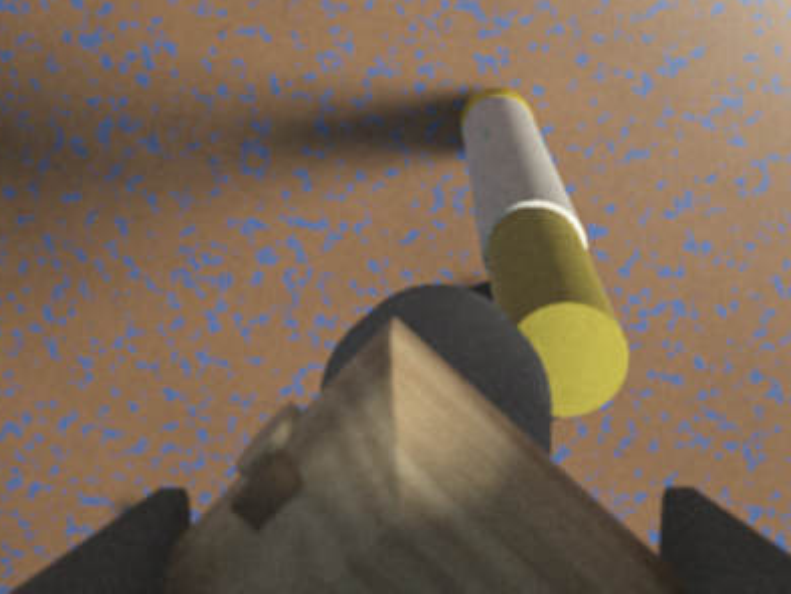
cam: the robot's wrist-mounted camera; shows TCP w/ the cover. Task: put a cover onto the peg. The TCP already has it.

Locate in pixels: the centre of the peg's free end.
[566, 360]
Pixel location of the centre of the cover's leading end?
[436, 369]
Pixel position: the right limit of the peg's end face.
[628, 351]
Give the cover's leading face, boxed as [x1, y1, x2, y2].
[347, 283, 526, 453]
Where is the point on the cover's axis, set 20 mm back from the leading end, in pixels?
[433, 443]
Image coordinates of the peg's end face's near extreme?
[558, 303]
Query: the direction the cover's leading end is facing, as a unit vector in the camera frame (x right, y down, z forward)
[0.03, -0.14, 0.99]
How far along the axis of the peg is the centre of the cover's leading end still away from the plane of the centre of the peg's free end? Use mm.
1.3 mm
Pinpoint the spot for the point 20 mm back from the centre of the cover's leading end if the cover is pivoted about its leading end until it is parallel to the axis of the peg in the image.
[439, 460]
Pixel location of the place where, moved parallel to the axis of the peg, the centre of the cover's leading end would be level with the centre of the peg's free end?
[436, 364]
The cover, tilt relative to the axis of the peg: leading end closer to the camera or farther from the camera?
Farther
